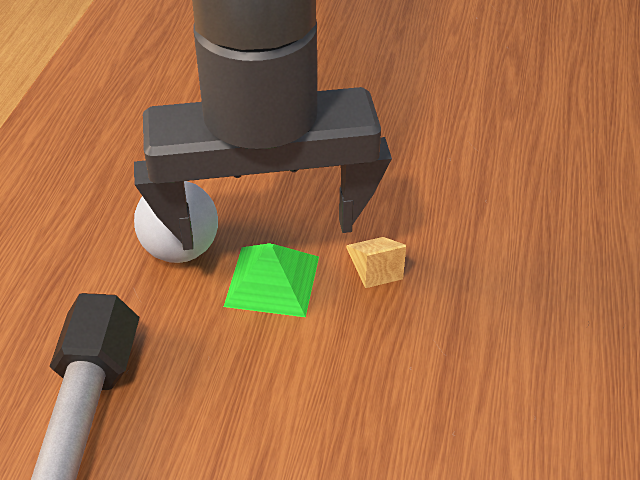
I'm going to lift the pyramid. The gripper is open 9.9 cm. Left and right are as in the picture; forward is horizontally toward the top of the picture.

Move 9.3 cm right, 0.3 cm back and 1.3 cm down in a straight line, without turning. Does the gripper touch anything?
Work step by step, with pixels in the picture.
Path of the gripper's tip: (267, 233) to (405, 250)
Height above the table: 4.9 cm to 3.7 cm
Nothing is in the way.
Answer: No
